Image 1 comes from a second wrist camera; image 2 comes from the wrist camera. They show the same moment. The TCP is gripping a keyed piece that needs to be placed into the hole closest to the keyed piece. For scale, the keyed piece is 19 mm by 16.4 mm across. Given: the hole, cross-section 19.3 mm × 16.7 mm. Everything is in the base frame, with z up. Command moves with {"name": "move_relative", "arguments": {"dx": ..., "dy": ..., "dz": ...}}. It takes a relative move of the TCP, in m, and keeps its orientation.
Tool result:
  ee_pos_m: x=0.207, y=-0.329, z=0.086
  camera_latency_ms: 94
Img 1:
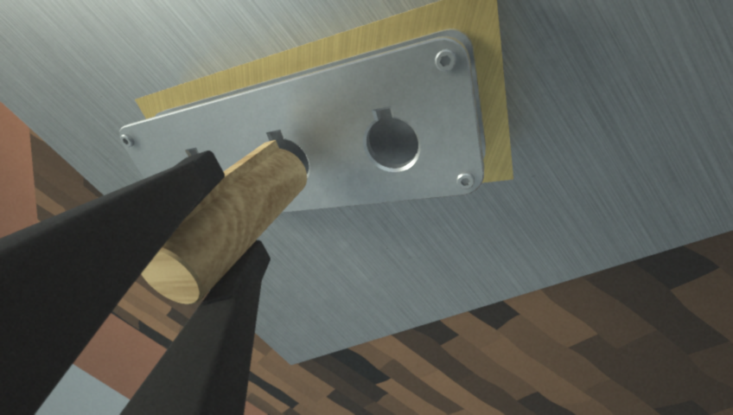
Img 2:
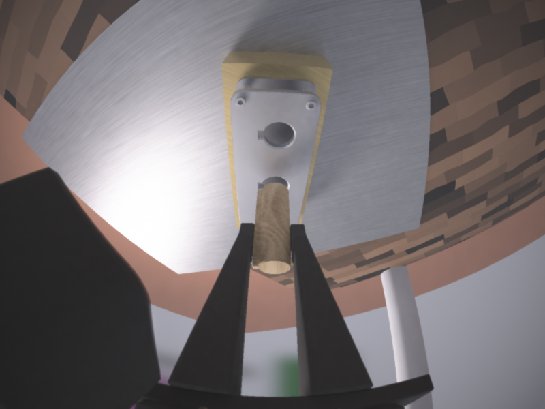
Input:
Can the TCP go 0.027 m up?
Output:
{"name": "move_relative", "arguments": {"dx": 0.000, "dy": 0.000, "dz": 0.027}}
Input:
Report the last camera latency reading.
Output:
94 ms
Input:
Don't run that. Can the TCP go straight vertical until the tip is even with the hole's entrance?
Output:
{"name": "move_relative", "arguments": {"dx": 0.000, "dy": 0.000, "dz": -0.009}}
